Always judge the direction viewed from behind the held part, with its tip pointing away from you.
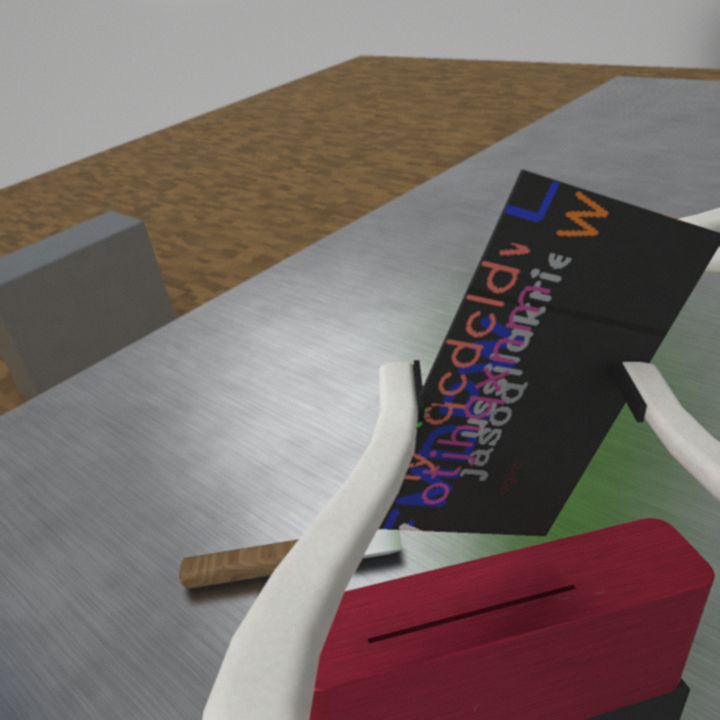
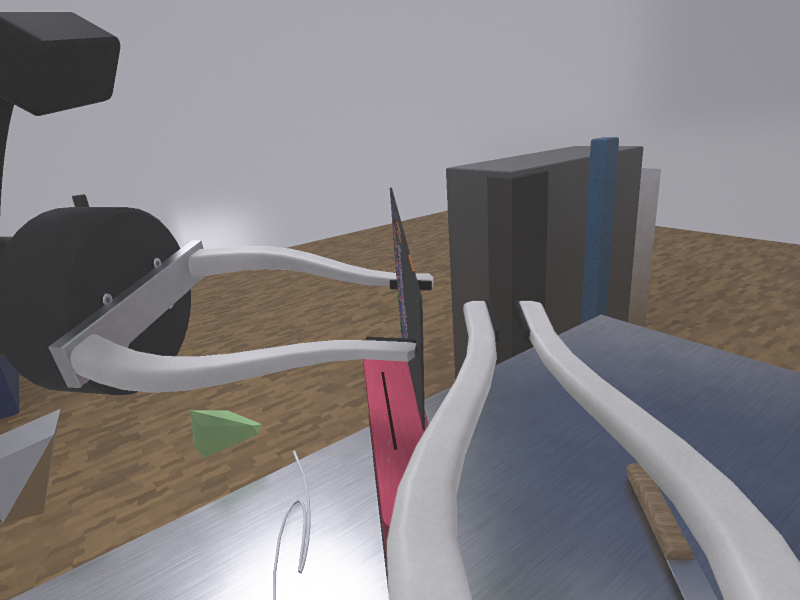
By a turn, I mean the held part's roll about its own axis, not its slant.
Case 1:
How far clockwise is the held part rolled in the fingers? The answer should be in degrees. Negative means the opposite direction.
-20
